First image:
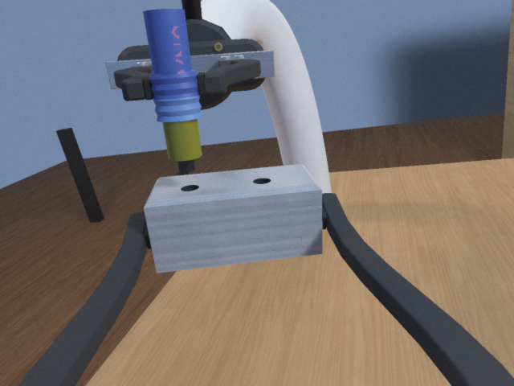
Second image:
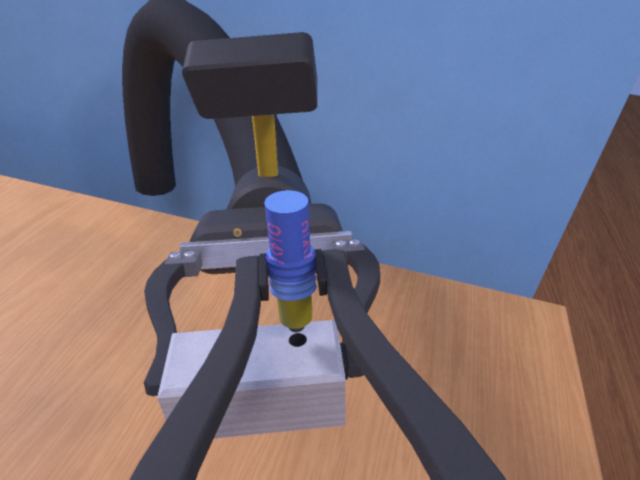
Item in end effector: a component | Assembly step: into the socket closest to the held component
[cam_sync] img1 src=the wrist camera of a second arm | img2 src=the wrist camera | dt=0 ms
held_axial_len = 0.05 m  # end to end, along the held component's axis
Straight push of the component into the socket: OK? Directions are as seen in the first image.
Yes. It's lined up and straight, so slide it straight in.
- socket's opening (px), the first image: [190, 188]
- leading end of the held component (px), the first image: [187, 170]
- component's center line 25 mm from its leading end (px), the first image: [176, 97]
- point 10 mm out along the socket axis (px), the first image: [186, 161]
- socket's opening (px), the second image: [297, 339]
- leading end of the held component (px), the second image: [296, 326]
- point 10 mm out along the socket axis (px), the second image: [296, 319]
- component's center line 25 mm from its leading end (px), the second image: [292, 270]
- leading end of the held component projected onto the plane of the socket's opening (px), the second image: [297, 339]
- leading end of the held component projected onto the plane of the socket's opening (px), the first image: [190, 188]
